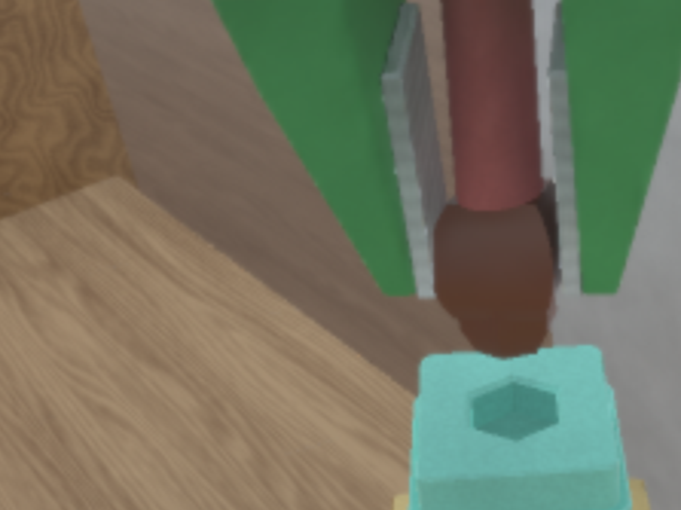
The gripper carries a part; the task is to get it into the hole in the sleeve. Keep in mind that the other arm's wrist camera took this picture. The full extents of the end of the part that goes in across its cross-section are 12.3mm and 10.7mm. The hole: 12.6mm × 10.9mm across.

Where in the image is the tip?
(510, 345)

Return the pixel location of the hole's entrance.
(514, 406)

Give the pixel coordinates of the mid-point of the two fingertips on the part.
(504, 259)

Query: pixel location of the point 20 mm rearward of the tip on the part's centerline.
(499, 186)

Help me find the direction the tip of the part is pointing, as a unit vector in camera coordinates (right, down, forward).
[0.04, 0.94, 0.34]

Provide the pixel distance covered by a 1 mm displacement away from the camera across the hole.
4.7

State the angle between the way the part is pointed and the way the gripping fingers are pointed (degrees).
22.9

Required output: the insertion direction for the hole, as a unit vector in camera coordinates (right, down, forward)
[0.02, 0.85, 0.52]

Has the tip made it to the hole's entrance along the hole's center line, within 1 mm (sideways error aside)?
no

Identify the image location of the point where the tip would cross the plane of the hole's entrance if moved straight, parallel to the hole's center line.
(514, 420)

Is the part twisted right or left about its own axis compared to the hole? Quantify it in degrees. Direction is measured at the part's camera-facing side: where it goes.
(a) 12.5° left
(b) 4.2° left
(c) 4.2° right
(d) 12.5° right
a

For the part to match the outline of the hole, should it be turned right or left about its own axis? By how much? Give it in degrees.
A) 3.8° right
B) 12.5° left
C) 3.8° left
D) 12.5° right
D

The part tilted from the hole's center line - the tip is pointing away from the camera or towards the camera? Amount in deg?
11.5° towards

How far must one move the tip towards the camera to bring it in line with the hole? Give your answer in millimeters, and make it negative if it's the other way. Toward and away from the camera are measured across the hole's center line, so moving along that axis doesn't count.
-3.0

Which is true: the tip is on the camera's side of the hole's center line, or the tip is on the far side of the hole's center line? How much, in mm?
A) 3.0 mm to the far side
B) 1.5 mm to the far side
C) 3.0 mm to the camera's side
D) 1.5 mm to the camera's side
C
